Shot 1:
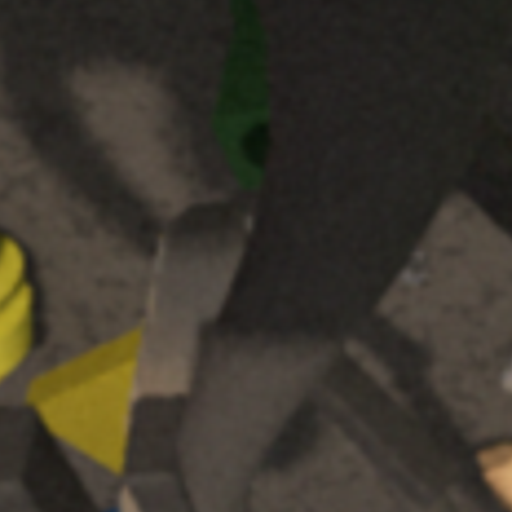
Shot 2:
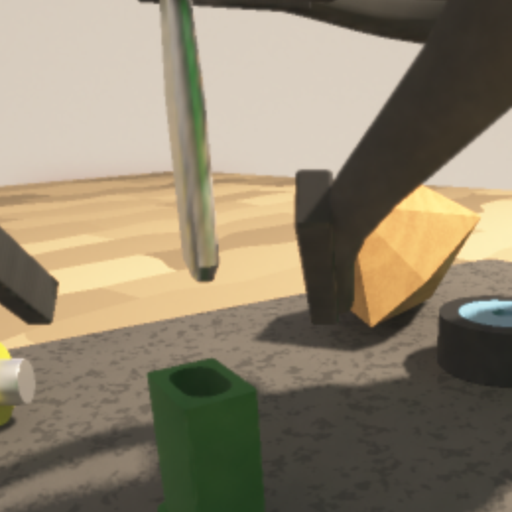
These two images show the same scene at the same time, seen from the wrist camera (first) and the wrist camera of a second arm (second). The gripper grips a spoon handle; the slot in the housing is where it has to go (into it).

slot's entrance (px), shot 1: (295,142)

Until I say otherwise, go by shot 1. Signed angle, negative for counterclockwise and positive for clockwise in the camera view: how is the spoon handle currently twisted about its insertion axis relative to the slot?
9.2°

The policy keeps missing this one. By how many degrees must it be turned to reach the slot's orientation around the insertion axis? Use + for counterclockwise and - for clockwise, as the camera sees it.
9.2°
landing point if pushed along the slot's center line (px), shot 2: (211,362)
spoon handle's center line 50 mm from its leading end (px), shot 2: (177,22)
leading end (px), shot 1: (213,210)
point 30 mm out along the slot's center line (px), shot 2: (185,243)
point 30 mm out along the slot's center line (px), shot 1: (278,277)

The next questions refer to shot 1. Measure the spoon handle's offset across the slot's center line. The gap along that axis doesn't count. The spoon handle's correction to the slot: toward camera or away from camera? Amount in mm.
Away from camera, 2.1 mm.

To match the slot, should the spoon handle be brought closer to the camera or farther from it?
Farther
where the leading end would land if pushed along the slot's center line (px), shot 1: (231,124)
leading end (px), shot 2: (202,278)
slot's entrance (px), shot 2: (200,381)
